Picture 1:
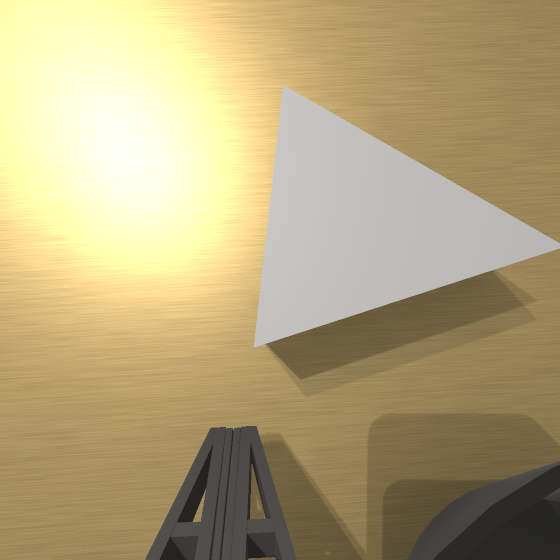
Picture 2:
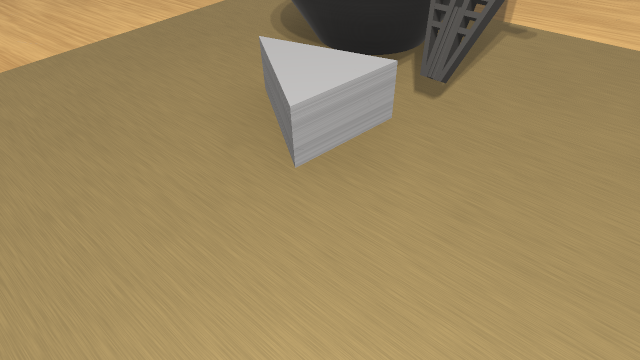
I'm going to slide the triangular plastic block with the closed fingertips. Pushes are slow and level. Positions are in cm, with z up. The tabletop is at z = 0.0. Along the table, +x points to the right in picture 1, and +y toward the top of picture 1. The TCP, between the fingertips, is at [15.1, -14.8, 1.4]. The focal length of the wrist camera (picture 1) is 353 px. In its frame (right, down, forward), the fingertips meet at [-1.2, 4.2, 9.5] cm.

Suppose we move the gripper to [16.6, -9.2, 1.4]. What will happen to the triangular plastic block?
It slides, and turns clockwise by about 35° (seen from above).

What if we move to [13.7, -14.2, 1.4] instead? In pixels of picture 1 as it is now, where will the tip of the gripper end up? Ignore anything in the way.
[181, 415]

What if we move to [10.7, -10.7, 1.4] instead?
[74, 285]

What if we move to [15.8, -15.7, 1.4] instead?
[261, 469]
